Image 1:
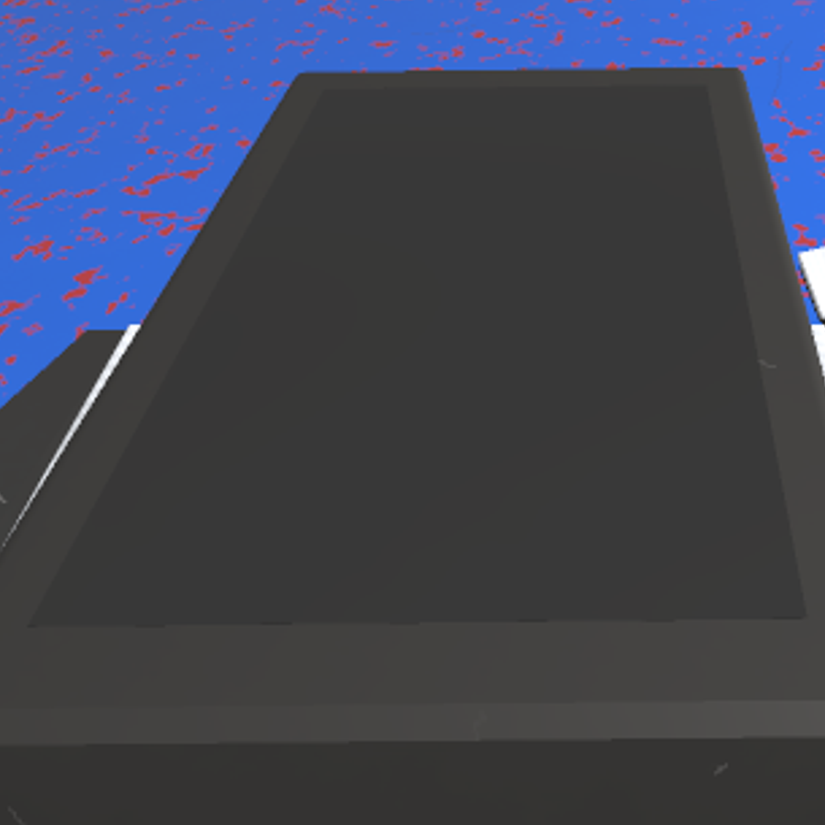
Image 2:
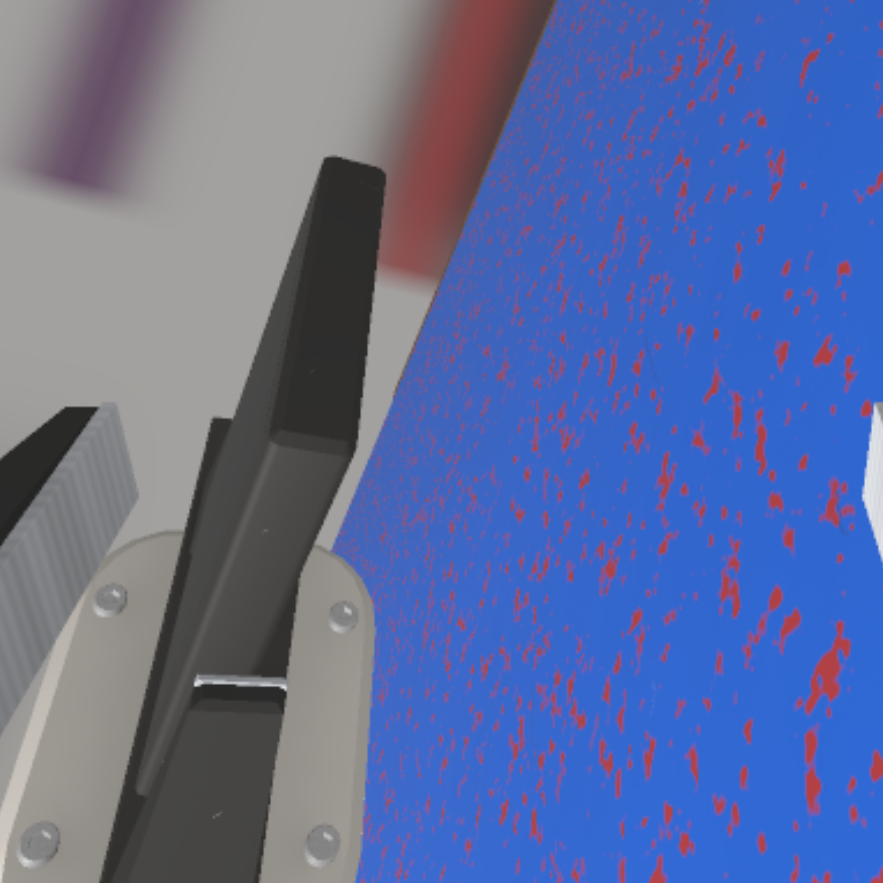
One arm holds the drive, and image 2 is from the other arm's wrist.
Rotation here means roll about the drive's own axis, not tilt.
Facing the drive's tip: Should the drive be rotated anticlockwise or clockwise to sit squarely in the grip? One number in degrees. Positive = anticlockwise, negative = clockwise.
+0.7
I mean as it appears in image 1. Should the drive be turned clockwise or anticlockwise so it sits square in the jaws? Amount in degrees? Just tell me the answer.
clockwise, 0.7°
